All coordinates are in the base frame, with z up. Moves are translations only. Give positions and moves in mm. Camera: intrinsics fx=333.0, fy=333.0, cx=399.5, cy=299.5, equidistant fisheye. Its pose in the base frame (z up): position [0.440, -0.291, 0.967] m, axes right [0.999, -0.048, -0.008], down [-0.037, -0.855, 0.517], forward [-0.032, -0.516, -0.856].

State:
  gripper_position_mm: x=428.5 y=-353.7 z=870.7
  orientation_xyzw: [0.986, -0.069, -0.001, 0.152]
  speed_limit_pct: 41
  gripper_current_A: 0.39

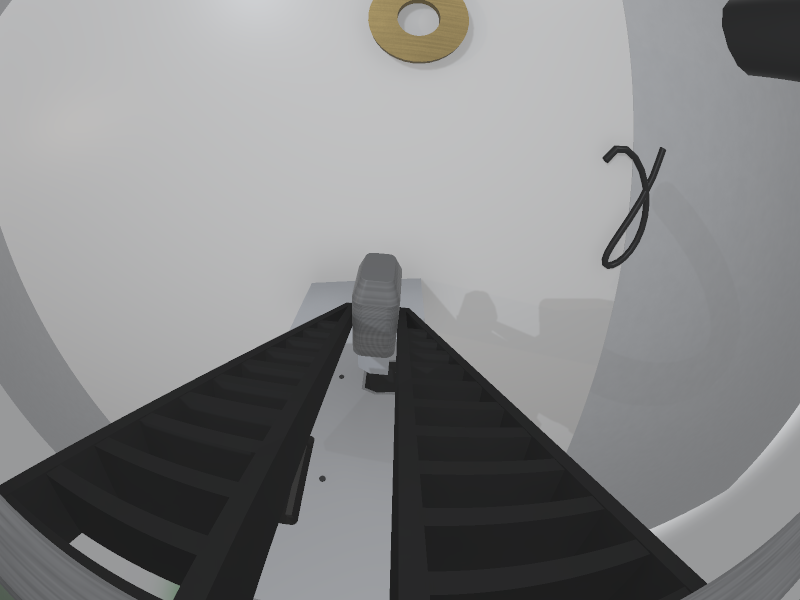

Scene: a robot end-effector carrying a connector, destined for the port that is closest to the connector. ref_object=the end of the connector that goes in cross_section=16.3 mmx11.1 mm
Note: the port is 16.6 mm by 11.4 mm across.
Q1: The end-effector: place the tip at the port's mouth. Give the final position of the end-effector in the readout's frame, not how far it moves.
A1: x=430.5 y=-360.4 z=874.6

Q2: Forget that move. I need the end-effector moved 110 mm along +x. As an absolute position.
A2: x=538.5 y=-353.7 z=870.7
